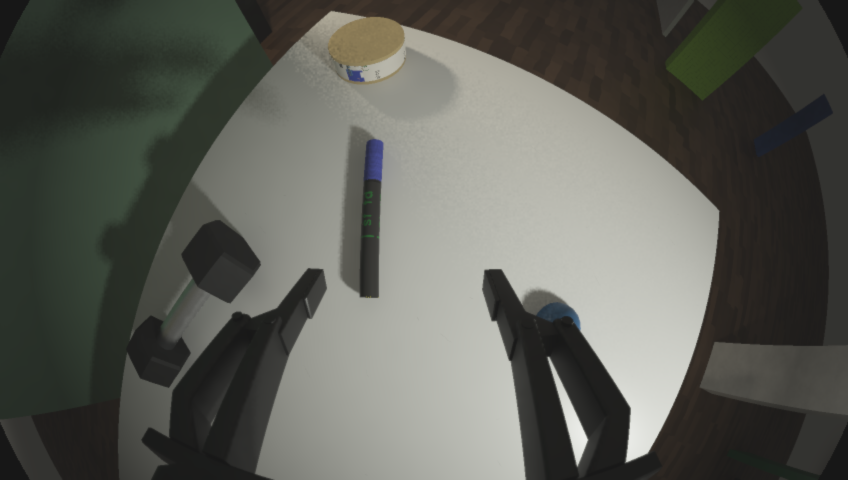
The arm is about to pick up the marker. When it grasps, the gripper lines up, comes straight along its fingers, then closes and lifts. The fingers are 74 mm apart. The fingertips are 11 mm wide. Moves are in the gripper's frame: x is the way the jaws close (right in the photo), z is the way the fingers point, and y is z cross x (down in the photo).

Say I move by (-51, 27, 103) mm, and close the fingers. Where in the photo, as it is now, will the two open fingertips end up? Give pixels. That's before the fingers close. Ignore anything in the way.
(311, 241) and (395, 241)

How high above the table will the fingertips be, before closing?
10 mm

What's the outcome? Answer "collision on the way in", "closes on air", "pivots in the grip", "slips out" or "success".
success

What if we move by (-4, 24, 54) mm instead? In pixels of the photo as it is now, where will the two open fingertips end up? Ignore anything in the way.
(348, 267) and (458, 267)

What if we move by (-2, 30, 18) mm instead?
(339, 306) and (468, 307)
